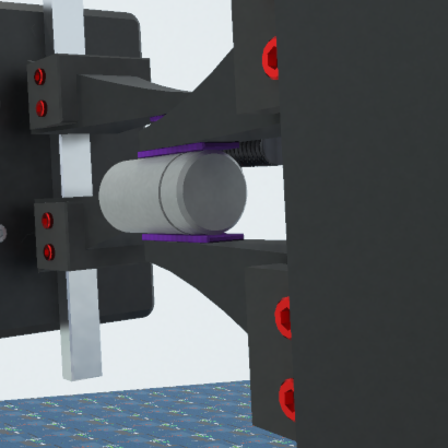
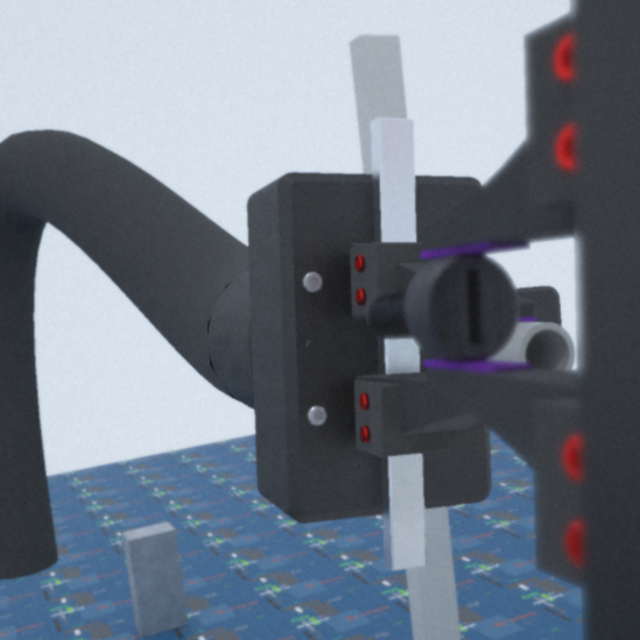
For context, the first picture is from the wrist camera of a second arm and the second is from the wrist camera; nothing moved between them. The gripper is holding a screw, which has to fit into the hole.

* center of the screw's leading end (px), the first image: [278, 145]
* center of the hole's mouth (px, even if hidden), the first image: [130, 196]
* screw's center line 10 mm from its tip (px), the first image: [245, 147]
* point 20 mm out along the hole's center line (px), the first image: [79, 199]
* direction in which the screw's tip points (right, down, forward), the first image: [0.41, 0.02, -0.91]
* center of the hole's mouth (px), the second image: [547, 354]
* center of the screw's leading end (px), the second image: [386, 316]
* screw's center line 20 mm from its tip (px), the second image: [437, 311]
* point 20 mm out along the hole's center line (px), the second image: [617, 359]
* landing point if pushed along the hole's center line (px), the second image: [385, 316]
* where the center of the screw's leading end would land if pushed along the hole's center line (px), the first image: [279, 144]
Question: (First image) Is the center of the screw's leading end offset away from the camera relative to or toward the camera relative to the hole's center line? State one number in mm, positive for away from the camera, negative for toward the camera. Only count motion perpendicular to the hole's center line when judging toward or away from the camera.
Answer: 33
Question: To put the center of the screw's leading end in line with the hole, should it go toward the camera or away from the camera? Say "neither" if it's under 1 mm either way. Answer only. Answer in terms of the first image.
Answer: toward
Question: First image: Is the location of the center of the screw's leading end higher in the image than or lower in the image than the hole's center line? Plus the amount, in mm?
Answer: higher, 7 mm
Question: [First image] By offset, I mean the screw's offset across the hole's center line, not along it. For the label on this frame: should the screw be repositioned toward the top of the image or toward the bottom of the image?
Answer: Bottom
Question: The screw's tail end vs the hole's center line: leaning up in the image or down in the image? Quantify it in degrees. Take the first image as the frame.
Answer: up, 2°
